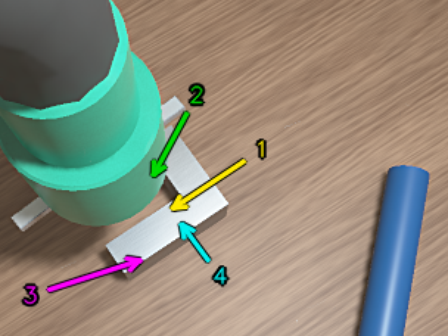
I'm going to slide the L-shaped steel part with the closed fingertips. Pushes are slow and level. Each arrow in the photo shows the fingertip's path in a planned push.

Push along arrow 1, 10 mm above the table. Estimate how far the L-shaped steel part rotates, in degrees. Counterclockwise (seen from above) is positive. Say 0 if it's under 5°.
0
